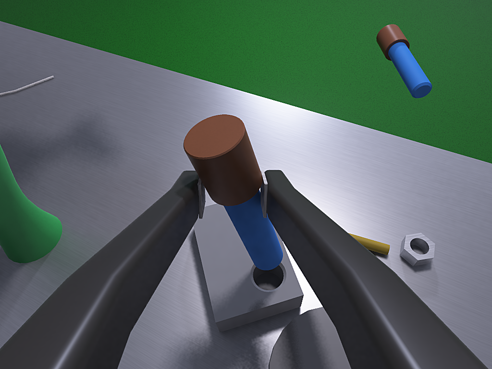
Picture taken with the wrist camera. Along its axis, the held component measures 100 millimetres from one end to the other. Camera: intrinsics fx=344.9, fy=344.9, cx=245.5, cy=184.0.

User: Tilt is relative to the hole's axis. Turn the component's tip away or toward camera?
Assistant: away
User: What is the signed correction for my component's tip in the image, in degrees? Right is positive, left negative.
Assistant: -13°
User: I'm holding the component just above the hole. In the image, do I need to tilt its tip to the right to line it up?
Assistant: No
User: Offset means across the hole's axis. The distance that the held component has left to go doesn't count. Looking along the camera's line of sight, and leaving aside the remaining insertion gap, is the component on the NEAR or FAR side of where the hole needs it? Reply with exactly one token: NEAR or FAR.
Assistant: FAR
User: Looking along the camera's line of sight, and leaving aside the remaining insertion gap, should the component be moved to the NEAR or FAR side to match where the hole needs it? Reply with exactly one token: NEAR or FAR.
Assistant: NEAR
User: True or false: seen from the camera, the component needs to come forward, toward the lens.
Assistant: True
